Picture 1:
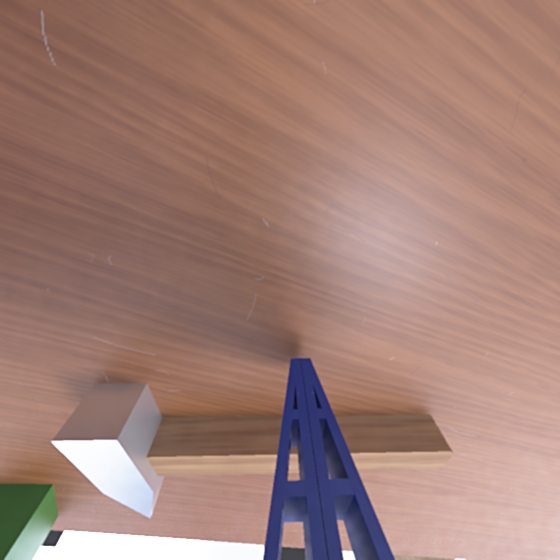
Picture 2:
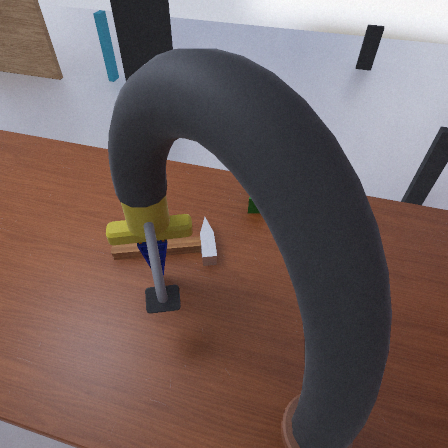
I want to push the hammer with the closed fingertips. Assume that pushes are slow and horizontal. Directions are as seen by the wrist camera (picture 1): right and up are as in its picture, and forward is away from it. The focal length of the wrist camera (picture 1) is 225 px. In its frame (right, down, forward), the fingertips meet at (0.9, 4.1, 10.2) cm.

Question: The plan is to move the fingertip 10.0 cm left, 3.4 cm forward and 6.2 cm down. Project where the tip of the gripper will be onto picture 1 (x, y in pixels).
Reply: (128, 450)

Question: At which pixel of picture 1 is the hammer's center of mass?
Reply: (149, 449)

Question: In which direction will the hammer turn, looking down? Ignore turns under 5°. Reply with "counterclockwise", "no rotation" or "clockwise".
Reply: no rotation
